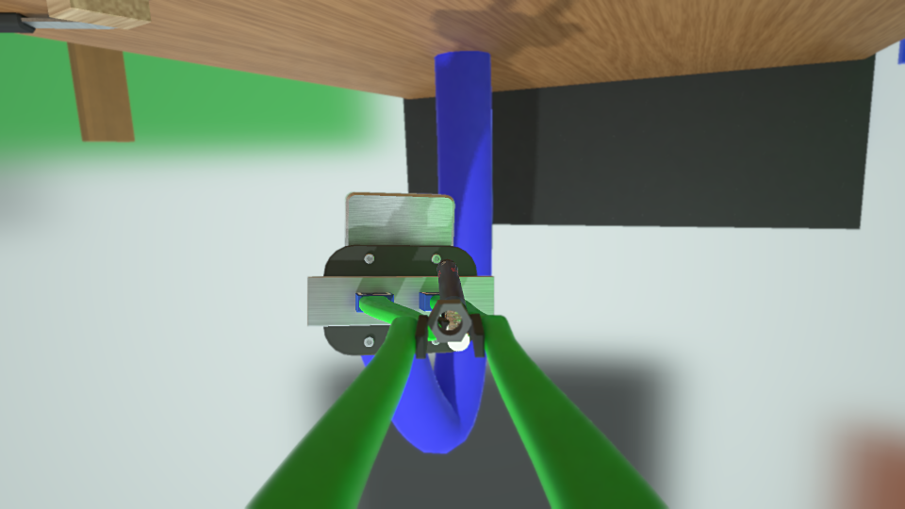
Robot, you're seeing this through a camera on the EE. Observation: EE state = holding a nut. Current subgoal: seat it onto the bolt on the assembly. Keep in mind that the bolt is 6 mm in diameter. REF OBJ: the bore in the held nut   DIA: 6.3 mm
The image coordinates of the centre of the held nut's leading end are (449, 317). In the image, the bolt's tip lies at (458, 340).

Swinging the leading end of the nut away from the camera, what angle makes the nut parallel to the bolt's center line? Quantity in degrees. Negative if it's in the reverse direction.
-3

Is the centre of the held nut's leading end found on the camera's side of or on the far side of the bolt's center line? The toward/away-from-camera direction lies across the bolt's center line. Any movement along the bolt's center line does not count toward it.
Camera's side

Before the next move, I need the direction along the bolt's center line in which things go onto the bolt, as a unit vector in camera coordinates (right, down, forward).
[-0.04, -0.19, 0.98]

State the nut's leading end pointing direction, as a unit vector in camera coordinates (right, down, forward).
[-0.05, -0.14, 0.99]

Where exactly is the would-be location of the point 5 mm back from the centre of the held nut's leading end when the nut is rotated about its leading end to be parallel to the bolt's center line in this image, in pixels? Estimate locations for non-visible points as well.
(449, 324)

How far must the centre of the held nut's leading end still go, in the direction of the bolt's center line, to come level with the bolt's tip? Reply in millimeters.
4.0 mm

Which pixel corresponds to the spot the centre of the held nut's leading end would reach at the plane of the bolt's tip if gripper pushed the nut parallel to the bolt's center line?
(448, 313)

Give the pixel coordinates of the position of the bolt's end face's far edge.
(460, 351)

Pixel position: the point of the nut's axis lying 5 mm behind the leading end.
(449, 323)

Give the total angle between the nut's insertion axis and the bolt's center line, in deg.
3
